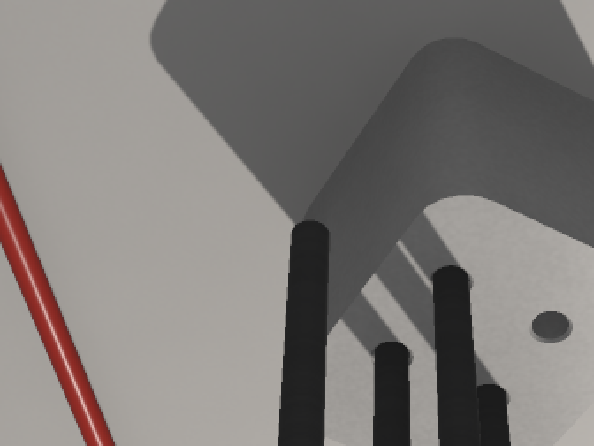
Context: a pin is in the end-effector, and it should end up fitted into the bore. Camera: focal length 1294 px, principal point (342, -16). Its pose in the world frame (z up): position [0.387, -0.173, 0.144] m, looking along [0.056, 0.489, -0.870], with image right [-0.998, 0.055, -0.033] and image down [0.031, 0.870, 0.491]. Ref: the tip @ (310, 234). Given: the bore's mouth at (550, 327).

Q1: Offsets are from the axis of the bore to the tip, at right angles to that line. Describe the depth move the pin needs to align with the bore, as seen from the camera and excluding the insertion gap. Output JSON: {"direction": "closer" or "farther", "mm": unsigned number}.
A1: {"direction": "farther", "mm": 19.0}

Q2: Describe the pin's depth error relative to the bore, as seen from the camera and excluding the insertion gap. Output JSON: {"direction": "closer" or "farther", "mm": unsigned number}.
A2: {"direction": "closer", "mm": 19.0}

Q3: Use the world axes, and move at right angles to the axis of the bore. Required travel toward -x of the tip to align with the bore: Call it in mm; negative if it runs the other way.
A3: +26.4

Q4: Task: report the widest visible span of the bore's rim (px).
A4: 38 px

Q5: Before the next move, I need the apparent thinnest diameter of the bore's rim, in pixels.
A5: 28 px

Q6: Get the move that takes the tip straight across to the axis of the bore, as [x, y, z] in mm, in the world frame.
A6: [-26.4, 18.7, 0.0]

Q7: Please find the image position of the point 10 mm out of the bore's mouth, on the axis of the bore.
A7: (560, 393)

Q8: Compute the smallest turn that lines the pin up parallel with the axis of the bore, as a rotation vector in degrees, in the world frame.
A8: [2, 1, 0]

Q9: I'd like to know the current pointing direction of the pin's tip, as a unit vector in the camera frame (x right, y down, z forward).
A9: [0.01, -0.53, 0.85]

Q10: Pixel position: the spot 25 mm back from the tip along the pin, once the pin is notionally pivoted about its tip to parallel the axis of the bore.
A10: (294, 419)

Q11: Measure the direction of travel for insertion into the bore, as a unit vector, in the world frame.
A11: [0.00, 0.00, -1.00]

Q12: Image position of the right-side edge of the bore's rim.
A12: (569, 326)

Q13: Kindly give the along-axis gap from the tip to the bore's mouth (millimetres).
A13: 4.9 mm

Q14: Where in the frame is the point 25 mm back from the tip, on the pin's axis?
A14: (301, 427)

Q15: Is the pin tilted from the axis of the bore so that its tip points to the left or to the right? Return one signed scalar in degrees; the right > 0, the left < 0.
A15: -1

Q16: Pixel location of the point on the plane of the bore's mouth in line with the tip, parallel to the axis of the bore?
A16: (312, 205)

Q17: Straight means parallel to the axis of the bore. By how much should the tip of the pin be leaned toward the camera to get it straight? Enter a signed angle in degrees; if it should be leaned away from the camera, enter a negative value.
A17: -2°

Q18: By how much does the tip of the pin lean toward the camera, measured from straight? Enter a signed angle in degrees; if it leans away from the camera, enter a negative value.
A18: 2°
